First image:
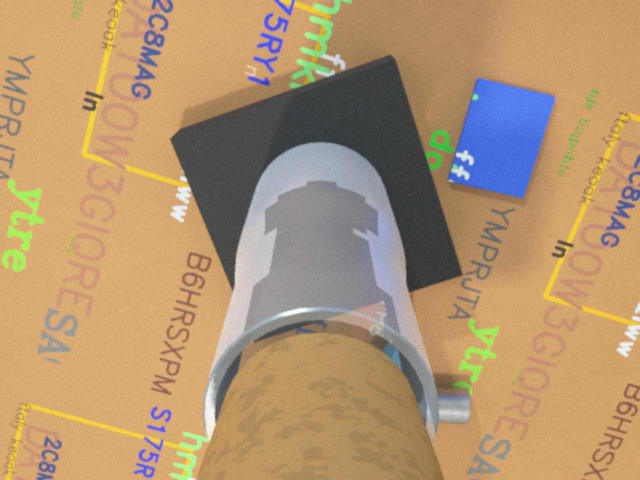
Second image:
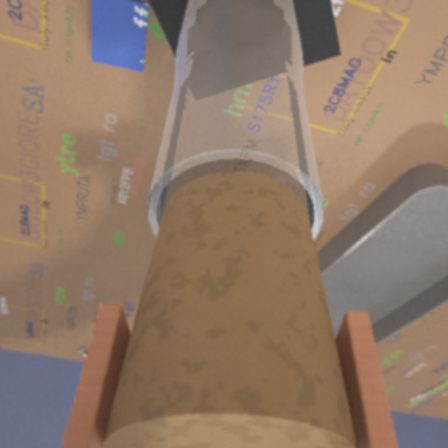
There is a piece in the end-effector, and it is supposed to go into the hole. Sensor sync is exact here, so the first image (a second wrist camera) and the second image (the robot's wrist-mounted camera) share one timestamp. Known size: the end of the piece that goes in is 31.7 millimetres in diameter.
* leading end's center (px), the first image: (320, 422)
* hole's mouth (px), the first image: (320, 417)
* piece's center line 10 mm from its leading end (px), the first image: (320, 461)
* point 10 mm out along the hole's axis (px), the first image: (320, 455)
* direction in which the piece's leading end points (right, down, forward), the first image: [0.00, -0.31, 0.95]
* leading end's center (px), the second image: (235, 227)
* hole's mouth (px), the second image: (234, 220)
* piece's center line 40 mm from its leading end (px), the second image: (229, 442)
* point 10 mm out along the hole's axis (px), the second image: (233, 259)
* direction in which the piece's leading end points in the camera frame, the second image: [0.03, -0.72, 0.70]
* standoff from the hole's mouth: 1.6 mm
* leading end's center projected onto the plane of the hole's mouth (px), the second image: (235, 221)
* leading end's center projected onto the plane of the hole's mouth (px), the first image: (320, 417)
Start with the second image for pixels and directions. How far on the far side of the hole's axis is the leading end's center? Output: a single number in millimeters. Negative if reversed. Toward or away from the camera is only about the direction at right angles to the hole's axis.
0.1
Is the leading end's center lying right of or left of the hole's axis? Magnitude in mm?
right, 0.1 mm
